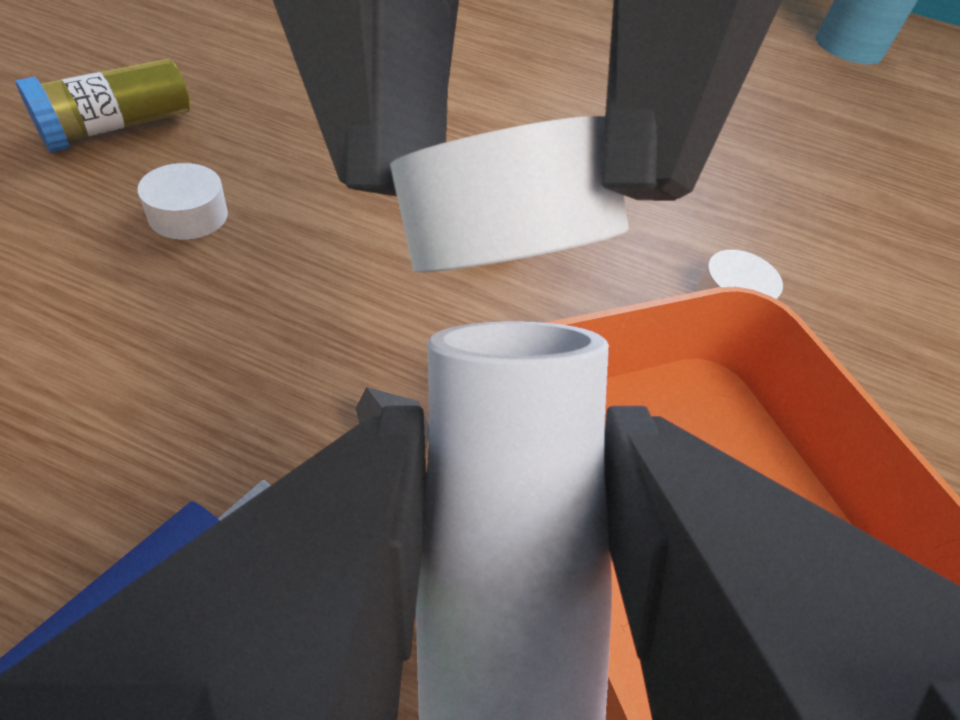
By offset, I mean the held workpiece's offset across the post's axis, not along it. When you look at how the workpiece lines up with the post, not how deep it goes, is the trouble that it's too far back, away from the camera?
Yes
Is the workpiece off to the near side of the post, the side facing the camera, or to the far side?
far
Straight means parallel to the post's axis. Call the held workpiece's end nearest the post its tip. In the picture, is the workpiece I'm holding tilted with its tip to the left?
No
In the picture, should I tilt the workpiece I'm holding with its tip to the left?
Yes
